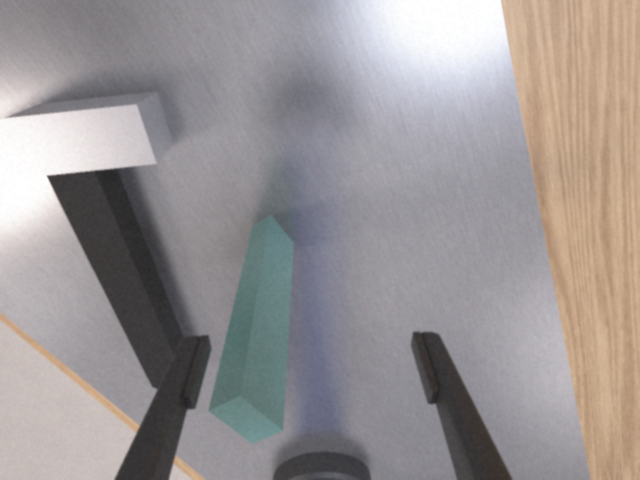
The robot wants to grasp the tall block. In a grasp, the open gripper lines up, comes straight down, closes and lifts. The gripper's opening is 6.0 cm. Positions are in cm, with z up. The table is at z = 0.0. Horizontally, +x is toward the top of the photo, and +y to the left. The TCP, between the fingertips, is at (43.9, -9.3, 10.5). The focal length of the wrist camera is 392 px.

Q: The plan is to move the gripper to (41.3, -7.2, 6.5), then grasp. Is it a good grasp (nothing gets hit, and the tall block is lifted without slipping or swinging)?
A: Yes

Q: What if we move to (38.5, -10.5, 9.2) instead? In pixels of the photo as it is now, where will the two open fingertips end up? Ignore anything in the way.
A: (266, 413) and (416, 410)

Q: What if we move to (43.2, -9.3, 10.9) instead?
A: (211, 368) and (411, 364)

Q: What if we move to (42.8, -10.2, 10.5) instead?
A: (244, 364) and (434, 361)
